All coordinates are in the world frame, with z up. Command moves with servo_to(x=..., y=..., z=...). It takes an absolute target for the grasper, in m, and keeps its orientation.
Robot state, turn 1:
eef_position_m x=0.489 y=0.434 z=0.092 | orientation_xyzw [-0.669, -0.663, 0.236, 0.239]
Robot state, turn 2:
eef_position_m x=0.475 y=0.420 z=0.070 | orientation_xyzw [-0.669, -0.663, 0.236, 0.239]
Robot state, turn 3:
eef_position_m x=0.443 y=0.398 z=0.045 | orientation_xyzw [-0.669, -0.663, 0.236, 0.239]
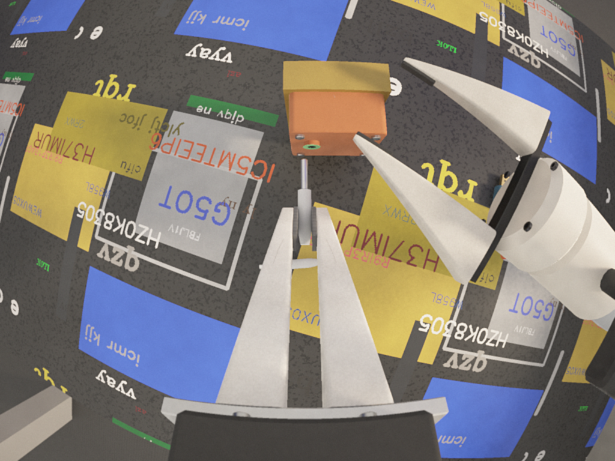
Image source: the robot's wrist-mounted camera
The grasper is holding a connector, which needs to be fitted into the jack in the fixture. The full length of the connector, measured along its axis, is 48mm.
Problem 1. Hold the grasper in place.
servo_to(x=0.443, y=0.398, z=0.045)
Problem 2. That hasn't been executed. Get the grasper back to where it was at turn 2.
servo_to(x=0.475, y=0.420, z=0.070)
